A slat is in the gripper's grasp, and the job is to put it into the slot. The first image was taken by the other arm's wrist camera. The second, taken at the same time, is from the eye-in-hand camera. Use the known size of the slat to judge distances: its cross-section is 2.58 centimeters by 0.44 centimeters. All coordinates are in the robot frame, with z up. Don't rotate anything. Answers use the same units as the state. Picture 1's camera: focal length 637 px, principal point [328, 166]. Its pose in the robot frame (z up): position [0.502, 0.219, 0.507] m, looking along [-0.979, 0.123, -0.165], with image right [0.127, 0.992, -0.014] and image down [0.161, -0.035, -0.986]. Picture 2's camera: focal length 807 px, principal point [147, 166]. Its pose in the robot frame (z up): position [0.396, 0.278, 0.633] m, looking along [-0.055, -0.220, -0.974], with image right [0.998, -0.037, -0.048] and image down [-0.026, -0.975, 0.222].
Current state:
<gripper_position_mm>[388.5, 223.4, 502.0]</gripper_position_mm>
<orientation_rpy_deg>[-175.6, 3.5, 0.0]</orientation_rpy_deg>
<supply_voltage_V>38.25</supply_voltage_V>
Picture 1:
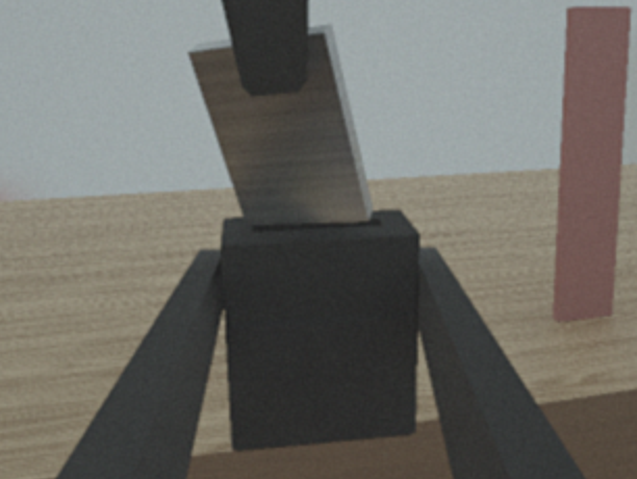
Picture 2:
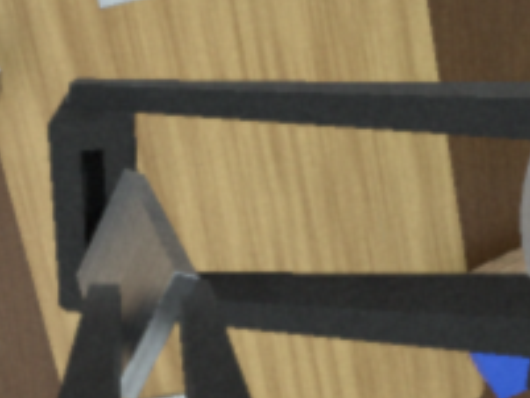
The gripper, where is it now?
[388.5, 223.4, 502.0]
